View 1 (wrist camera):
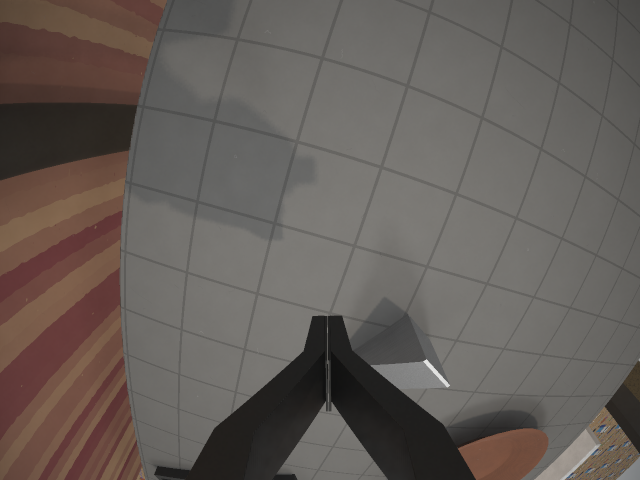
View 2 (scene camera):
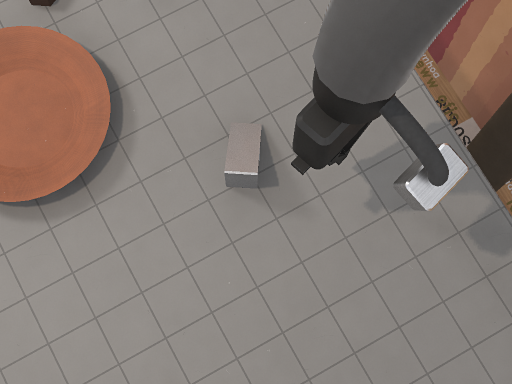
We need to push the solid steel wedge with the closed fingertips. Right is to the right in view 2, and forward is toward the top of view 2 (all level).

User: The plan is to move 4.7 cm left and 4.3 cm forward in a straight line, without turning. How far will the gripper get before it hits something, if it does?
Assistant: All the way
